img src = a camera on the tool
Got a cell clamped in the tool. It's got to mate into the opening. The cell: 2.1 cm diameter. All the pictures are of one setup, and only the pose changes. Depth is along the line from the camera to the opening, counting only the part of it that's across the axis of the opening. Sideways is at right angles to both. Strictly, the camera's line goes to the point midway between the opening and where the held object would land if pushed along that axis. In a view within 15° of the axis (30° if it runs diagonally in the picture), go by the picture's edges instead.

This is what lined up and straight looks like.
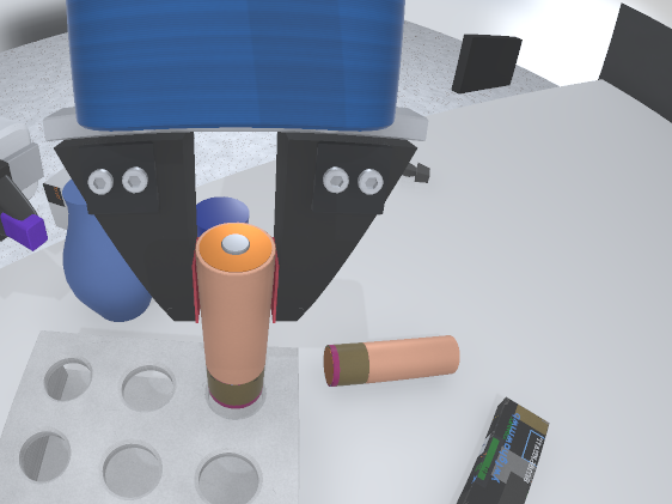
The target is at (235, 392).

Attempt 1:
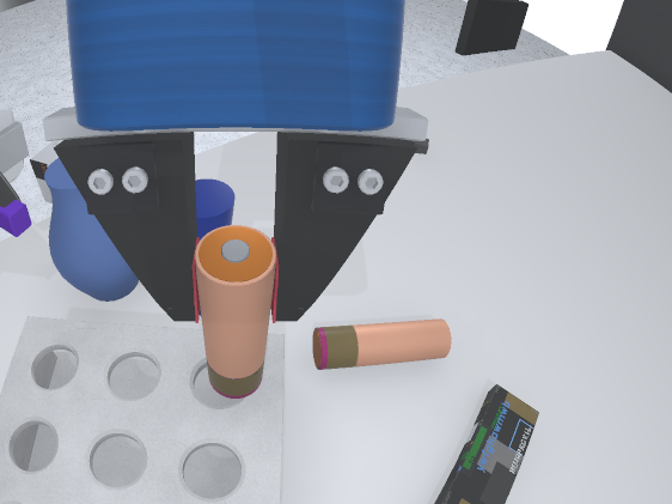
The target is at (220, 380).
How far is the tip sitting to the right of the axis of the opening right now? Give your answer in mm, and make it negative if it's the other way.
6.1

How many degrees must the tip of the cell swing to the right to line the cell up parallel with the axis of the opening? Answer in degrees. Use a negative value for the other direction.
0

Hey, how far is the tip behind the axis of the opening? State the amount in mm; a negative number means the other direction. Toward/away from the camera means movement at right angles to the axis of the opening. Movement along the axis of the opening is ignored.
1.1
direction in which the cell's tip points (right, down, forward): [0.00, 0.60, 0.80]

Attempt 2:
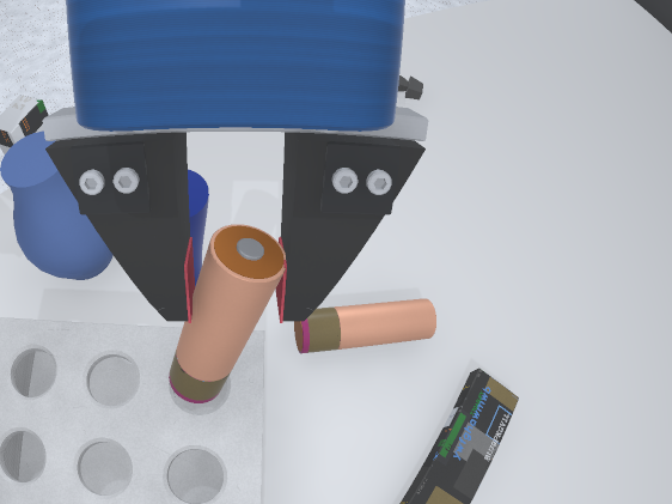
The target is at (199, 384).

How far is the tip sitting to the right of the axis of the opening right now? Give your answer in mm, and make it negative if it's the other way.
-1.3

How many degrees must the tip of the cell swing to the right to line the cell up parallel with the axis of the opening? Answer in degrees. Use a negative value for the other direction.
14

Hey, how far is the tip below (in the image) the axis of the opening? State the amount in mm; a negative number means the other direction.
-1.3
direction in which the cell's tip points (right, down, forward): [-0.27, 0.62, 0.73]

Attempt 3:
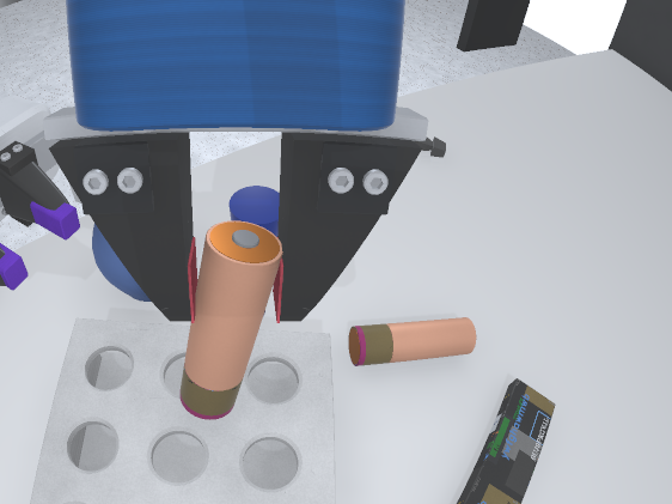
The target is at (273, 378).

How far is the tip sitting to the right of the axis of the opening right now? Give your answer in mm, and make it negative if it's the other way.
-25.8

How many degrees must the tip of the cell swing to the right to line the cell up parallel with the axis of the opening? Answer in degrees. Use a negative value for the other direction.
10

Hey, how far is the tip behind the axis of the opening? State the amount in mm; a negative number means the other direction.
-14.9
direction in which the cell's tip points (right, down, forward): [-0.19, 0.75, 0.64]

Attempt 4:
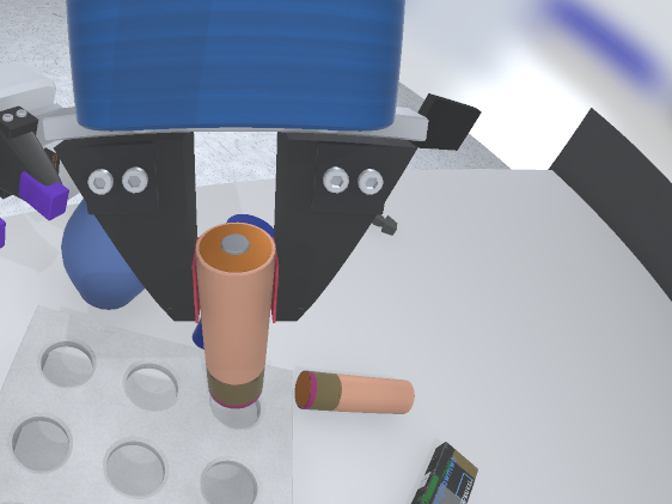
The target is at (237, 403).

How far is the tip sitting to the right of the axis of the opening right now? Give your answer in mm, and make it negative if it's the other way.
-4.8

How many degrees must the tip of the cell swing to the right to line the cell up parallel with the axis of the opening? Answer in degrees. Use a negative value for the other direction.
-15

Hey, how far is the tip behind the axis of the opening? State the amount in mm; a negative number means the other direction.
-3.0
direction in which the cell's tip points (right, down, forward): [0.00, 0.67, 0.74]

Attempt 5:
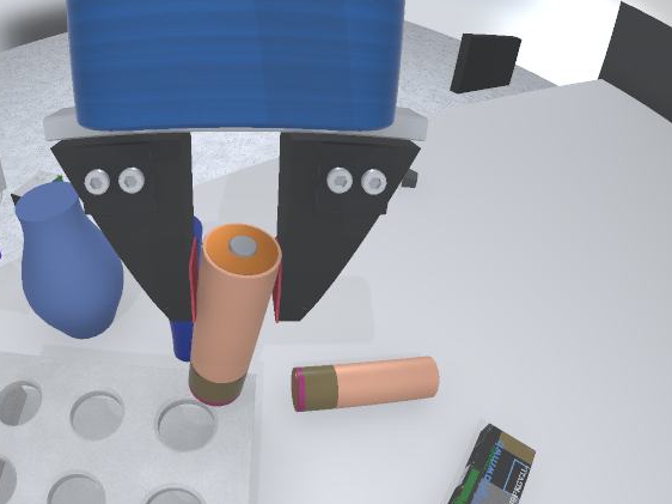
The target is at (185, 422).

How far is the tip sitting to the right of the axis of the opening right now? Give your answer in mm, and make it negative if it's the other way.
13.3

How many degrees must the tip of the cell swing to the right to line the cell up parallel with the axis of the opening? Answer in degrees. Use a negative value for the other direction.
7

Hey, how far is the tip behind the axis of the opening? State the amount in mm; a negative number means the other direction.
14.0
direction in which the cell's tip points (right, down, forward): [-0.14, 0.65, 0.75]

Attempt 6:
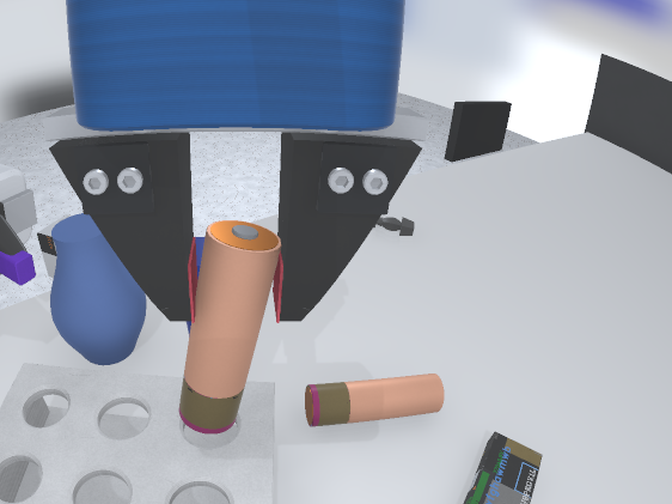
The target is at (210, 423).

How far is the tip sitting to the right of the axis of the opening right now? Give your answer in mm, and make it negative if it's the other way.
-0.6

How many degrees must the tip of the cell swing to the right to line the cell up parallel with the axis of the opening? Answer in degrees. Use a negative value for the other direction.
11

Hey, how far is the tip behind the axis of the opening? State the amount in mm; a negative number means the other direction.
-4.5
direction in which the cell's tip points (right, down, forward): [-0.18, 0.84, 0.51]

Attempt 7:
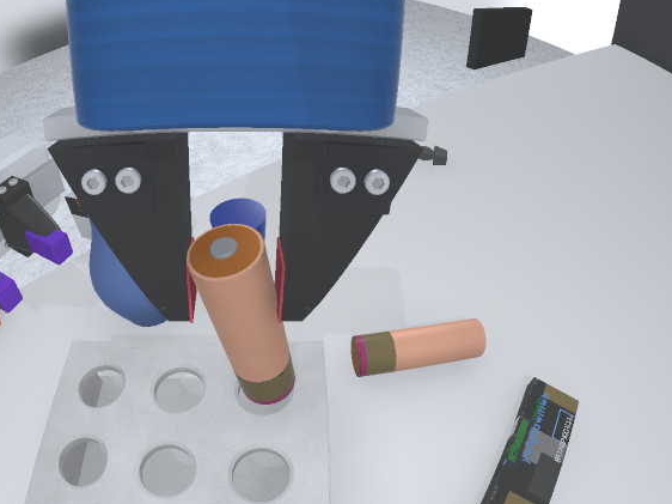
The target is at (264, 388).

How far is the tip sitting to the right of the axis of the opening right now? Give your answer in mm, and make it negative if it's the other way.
1.9

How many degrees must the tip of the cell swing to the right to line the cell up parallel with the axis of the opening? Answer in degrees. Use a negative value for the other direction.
-7

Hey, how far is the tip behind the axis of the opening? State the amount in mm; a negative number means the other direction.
-1.9
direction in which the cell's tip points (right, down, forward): [0.22, 0.64, 0.74]
